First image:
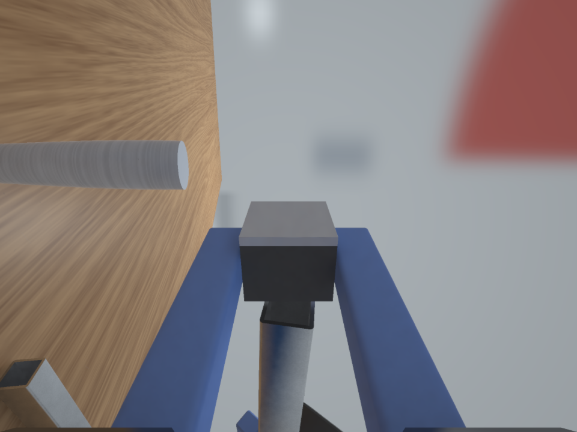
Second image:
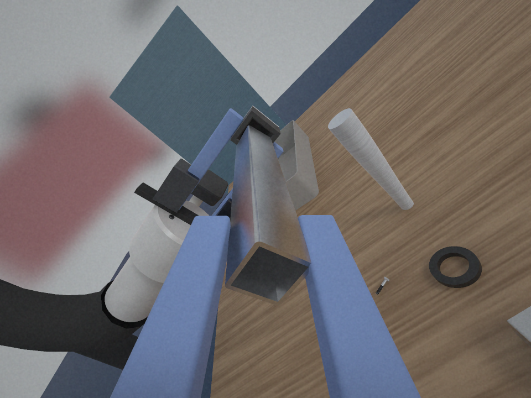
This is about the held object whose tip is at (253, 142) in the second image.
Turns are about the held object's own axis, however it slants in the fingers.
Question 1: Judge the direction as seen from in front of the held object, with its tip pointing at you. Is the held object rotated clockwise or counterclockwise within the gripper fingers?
counterclockwise
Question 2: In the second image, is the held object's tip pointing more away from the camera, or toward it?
away
